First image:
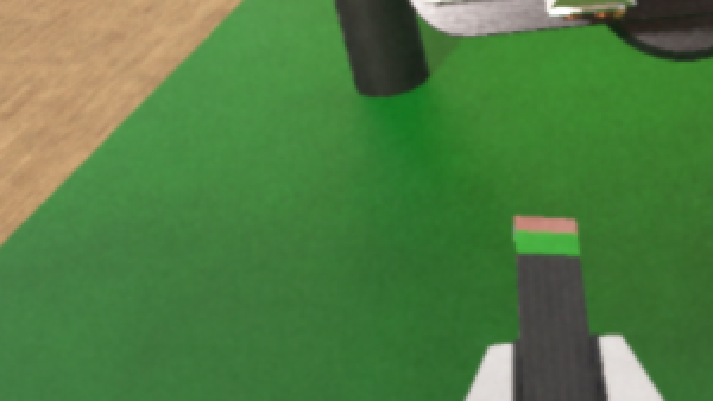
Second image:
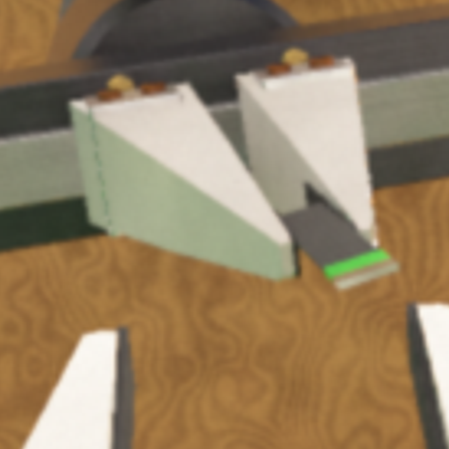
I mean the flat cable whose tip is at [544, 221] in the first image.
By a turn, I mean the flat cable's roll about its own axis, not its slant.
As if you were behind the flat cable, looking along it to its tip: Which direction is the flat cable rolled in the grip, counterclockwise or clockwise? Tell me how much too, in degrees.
8 deg clockwise
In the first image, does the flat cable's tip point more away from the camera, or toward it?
away
